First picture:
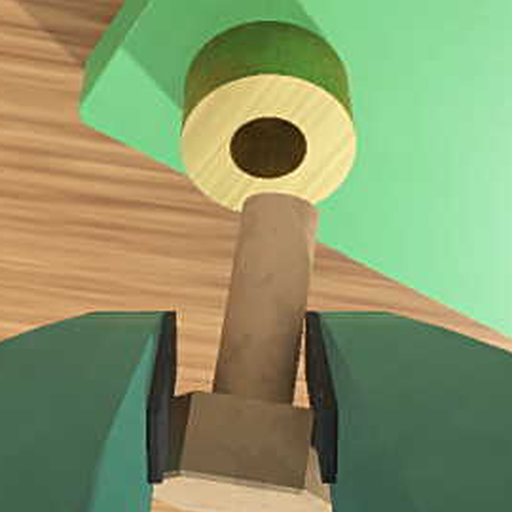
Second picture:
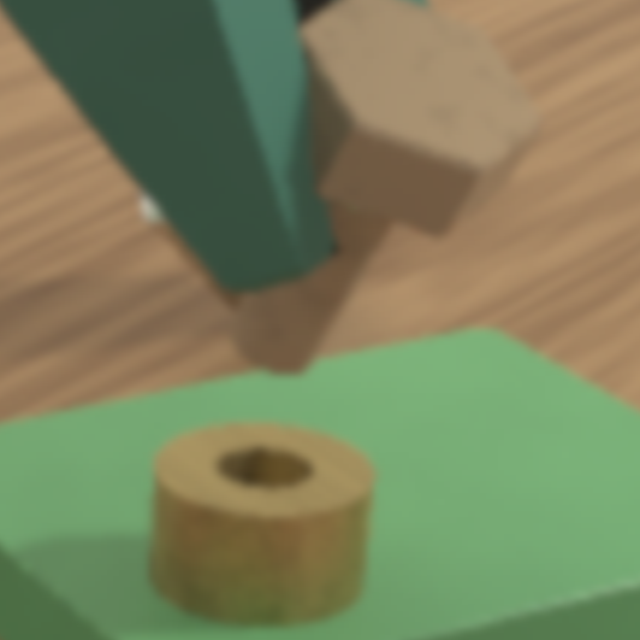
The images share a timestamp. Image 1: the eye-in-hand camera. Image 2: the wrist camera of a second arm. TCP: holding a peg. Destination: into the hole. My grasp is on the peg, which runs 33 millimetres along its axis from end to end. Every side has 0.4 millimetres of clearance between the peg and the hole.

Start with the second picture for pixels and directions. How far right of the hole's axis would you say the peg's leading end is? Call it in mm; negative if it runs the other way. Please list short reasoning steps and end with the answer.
Tip at (271, 343), hole at (264, 467)
Gap along the axis ≈ 12.2 mm
Pushed straight in, it lands at (262, 461)
Its miss has a component of 2.2 px left
Scale that way ≈ 10.49 px/mm
Offset = 2.2 / 10.49 = 0.2 mm
So: -0.2
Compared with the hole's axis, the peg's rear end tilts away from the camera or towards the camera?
towards
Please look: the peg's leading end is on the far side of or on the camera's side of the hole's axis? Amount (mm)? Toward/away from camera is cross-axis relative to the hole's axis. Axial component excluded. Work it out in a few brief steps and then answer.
The second picture: tip at (271, 343), hole at (264, 467)
The first picture: tip at (281, 209), hole at (268, 148)
Let g be the gap along the axis, d the offset away from the second picture's camera, and s the offset to the right in the second picture
s ≈ -0.2 mm
In the second picture it looks 11.7 mm out along the axis: 0.91 g + 0.42 d = 11.7
In the first picture it looks 1.2 mm across the axis (right is positive): 0.94 d + 0.34 s = 1.2
Solving: g = 12.2 mm, d = 1.3 mm
So: far side, 1.3 mm
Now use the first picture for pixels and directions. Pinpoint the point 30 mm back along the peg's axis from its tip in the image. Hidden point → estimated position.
(240, 474)
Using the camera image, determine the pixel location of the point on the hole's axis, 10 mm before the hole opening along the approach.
(270, 201)
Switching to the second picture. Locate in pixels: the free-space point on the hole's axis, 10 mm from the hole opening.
(271, 370)
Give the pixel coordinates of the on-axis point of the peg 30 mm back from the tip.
(407, 99)
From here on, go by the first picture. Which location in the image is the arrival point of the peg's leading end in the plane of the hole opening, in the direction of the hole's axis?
(278, 143)
